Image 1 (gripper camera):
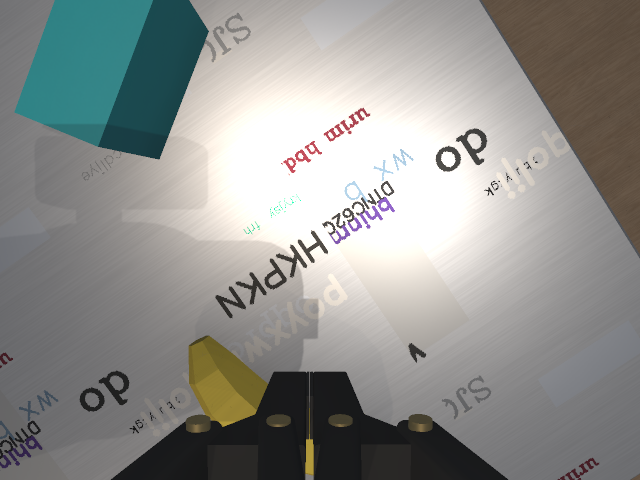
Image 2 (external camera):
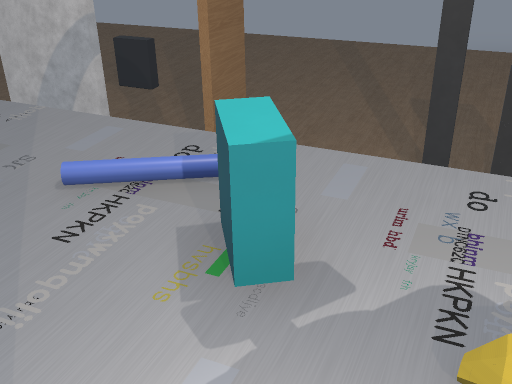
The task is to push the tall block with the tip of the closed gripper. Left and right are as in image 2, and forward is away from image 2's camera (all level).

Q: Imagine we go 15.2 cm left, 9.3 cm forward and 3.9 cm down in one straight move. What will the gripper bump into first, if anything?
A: Nothing
